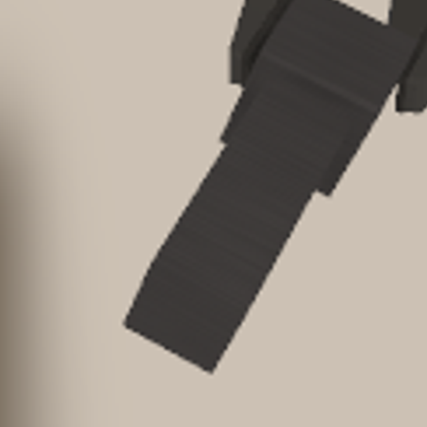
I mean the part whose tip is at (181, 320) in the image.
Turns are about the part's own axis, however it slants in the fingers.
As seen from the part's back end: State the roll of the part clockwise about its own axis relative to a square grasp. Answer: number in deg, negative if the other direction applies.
-22
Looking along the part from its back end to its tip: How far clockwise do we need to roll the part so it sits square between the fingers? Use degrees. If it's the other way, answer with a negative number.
22
